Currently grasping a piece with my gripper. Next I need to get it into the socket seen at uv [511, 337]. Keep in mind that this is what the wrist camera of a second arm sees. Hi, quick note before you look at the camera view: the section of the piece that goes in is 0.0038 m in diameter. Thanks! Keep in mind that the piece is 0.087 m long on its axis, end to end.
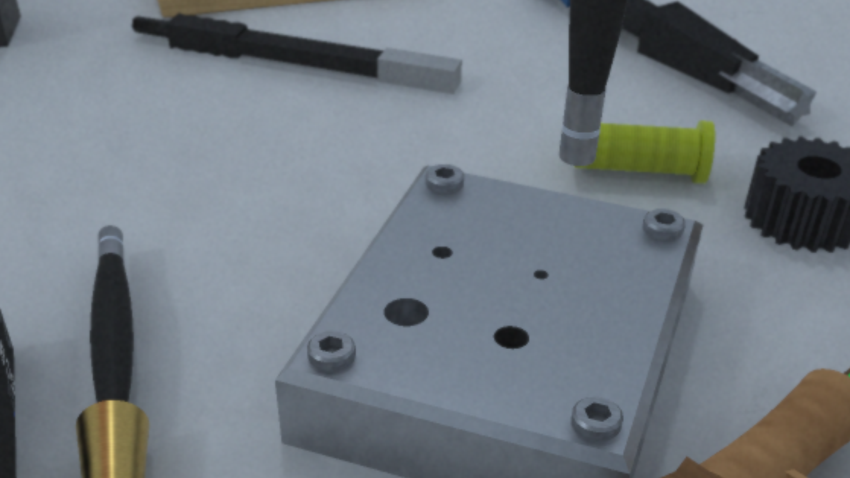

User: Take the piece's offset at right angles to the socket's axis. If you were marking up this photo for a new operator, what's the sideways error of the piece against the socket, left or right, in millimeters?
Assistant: Right, 5.2 mm

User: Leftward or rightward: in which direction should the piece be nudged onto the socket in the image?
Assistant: Leftward

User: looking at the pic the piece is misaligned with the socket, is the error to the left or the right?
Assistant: to the right

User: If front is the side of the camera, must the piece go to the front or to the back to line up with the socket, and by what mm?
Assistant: To the back, 9.1 mm.

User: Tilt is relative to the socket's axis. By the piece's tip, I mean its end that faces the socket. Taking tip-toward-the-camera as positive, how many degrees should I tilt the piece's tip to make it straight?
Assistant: -2.7 degrees

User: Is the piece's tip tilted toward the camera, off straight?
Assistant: Yes.

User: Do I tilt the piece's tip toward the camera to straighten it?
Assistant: No.
